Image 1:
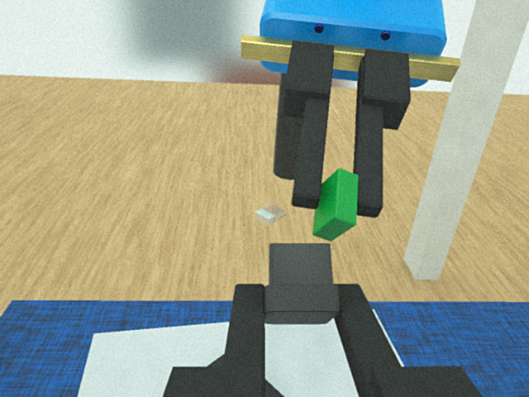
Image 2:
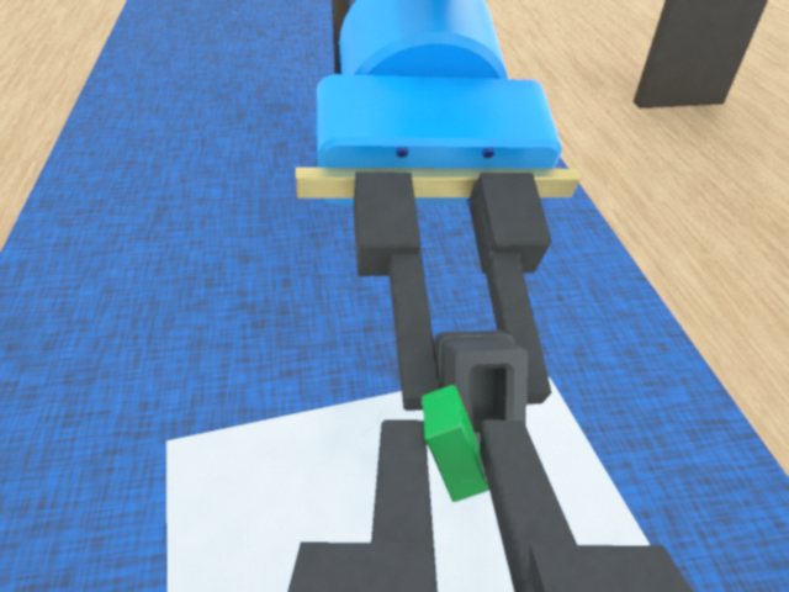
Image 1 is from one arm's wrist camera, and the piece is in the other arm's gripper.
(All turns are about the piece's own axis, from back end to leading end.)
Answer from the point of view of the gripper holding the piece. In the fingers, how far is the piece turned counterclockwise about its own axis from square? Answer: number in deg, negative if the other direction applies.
22.0
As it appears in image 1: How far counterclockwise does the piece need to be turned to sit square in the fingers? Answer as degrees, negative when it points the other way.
22.0
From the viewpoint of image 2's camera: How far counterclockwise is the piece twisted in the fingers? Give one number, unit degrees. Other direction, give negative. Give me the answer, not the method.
22.0
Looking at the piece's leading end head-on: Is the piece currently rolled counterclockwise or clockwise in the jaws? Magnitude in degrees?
Clockwise, 22.0 degrees
